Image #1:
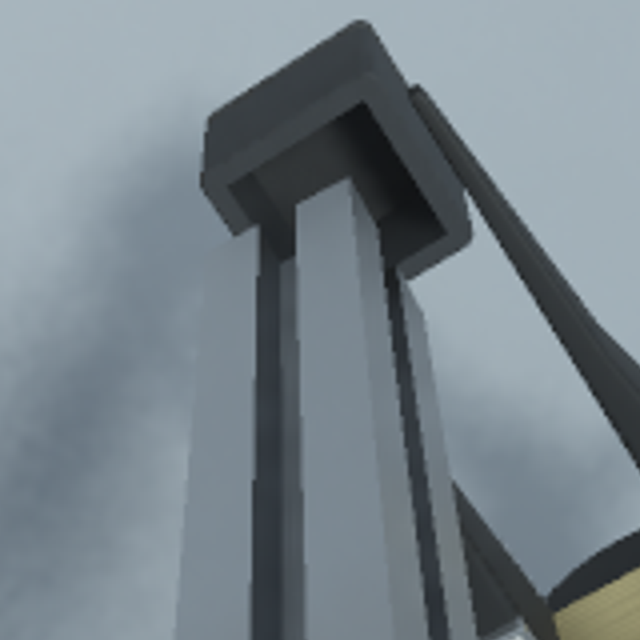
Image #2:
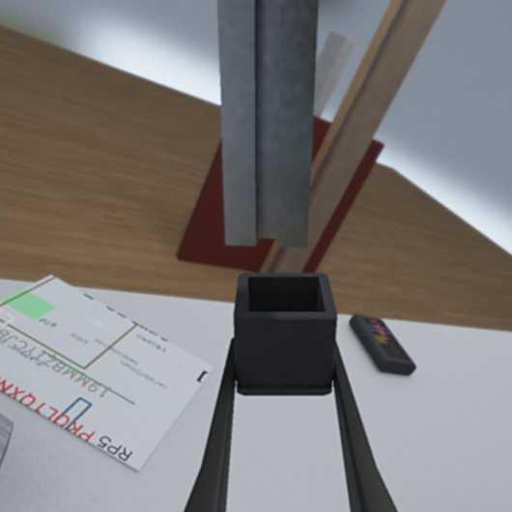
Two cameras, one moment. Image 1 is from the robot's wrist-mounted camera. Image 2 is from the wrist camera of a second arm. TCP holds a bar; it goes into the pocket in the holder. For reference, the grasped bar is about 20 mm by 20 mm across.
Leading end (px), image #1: (315, 283)
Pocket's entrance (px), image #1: (338, 210)
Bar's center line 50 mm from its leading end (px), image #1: (324, 462)
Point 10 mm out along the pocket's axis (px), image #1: (340, 238)
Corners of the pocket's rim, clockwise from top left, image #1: (226, 186), (364, 99), (448, 233), (313, 314)
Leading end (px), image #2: (269, 232)
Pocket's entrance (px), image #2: (284, 293)
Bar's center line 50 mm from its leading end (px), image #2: (271, 12)
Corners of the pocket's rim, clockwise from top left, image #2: (248, 276), (318, 276), (325, 312), (244, 312)
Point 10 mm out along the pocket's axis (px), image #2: (284, 260)
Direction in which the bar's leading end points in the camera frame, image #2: [-0.01, 0.89, 0.45]
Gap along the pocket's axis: 18 mm
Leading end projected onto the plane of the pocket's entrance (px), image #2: (269, 294)
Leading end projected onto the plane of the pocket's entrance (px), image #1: (313, 231)
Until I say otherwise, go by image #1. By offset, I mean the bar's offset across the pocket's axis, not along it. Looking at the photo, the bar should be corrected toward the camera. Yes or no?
Yes
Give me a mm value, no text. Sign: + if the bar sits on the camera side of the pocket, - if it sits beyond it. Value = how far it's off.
-3
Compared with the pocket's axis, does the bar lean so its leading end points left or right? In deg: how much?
Left, 0.2°
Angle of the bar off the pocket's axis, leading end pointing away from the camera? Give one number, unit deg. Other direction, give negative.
0.7
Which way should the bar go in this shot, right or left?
It should go right.
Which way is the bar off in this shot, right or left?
It's off to the left.
